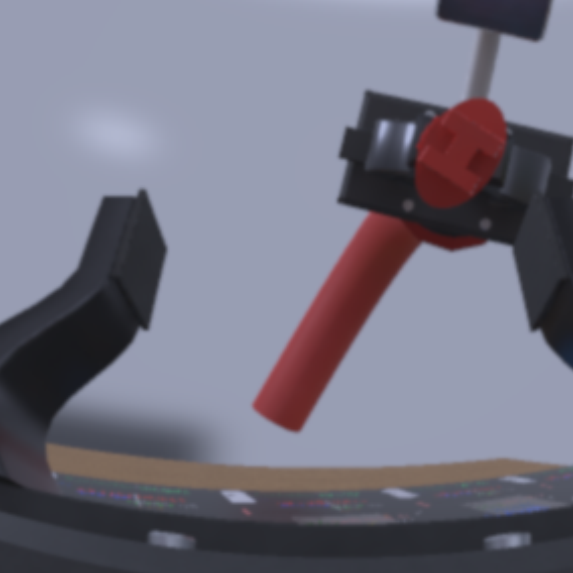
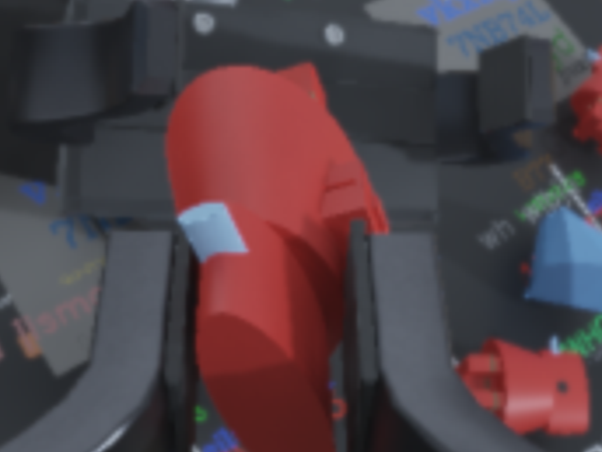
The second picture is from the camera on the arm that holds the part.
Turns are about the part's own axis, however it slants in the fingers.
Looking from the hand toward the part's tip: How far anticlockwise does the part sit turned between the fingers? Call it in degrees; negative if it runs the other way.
20

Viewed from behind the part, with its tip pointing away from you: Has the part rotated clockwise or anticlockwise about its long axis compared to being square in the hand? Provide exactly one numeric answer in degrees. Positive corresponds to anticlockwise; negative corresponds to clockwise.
20

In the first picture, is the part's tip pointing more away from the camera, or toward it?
toward
